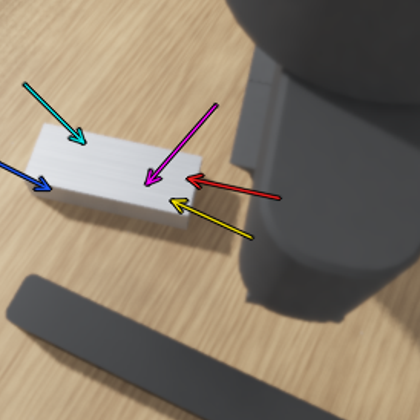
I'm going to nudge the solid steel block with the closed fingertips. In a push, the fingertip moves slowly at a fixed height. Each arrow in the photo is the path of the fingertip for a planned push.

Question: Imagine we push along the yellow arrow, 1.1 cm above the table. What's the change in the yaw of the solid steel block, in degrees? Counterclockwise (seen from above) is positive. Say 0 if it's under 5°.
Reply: 0

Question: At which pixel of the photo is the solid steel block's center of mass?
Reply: (115, 176)

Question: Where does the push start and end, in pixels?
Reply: From (251, 237) to (172, 201)
